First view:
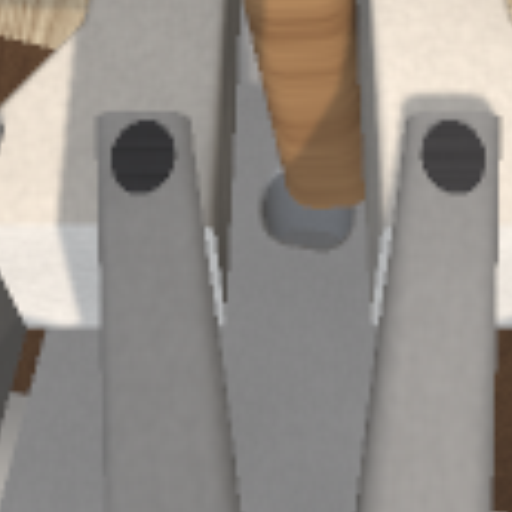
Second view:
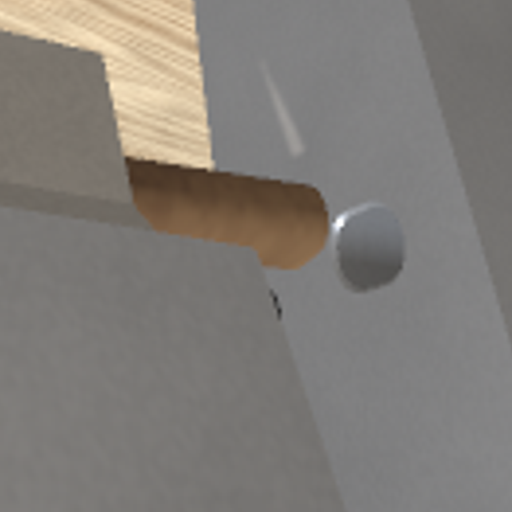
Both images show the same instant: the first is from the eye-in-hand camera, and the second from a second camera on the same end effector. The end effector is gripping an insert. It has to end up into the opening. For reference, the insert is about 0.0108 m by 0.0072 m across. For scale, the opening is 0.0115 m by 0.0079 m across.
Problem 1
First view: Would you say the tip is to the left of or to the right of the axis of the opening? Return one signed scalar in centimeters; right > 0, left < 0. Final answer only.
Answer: 0.3

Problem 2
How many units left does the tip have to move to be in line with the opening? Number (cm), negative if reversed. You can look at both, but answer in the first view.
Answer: 0.3

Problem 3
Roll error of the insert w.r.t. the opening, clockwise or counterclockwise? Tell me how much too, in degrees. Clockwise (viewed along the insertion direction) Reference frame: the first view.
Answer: 8° counterclockwise

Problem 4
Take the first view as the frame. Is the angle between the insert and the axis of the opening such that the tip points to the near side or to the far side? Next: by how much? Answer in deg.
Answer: 1° to the near side

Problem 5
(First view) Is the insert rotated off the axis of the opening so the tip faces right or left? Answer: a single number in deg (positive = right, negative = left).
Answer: 3
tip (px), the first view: [329, 172]
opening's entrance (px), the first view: [307, 206]
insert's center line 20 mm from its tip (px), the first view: [316, 94]
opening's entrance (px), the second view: [365, 246]
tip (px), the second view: [299, 227]
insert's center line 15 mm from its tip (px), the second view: [178, 210]
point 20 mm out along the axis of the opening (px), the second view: [220, 223]
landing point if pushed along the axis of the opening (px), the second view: [383, 241]
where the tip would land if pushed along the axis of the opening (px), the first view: [331, 210]
